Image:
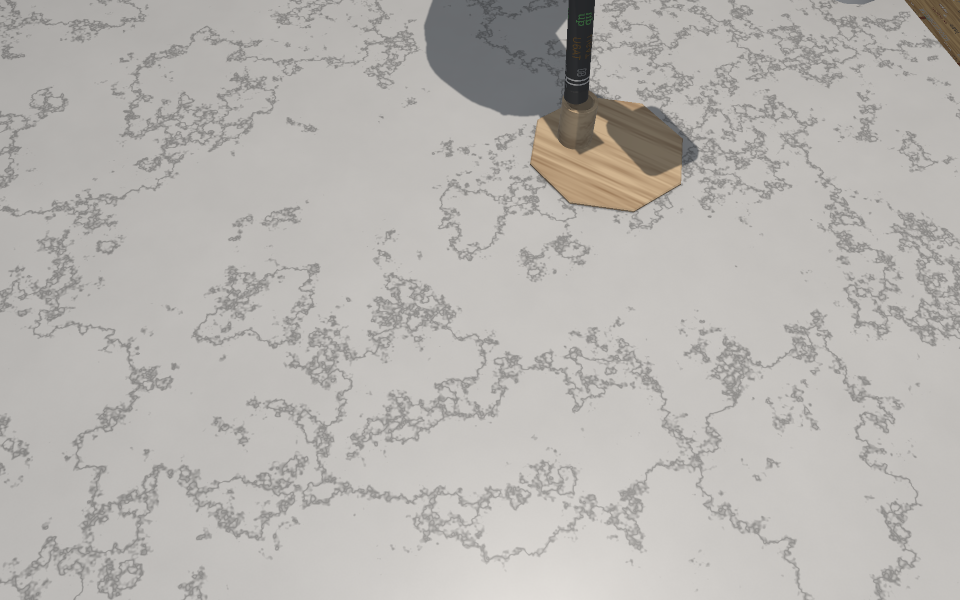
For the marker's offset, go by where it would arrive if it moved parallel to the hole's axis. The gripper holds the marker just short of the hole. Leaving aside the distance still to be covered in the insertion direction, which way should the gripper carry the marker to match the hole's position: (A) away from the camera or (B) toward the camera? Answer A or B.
A
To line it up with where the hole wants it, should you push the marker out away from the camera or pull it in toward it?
Push out
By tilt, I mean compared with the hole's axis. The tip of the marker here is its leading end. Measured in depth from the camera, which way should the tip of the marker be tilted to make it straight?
Away from the camera
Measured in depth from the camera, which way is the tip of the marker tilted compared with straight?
Toward the camera
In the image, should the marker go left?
No
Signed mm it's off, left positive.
3.1 mm
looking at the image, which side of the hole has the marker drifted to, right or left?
left
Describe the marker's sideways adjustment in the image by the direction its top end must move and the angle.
Right, 5°
